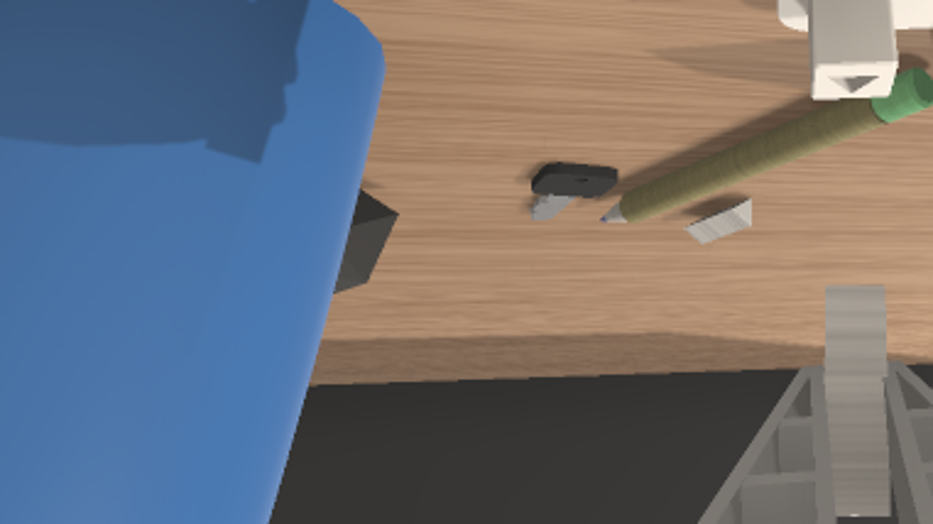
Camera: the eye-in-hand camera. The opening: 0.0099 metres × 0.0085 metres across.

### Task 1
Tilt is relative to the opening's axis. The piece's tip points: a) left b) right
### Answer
b
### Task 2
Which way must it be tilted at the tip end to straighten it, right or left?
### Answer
left
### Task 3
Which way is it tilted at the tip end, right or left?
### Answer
right
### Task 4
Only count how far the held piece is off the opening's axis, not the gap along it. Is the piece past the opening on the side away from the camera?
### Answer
No
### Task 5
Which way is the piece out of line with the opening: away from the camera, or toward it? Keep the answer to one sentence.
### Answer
It is out of line toward the camera.
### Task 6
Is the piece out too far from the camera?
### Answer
No
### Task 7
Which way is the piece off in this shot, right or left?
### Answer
It's off to the left.
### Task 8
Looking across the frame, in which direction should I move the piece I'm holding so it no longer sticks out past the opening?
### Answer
To the right.
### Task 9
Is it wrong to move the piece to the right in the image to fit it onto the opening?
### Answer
No
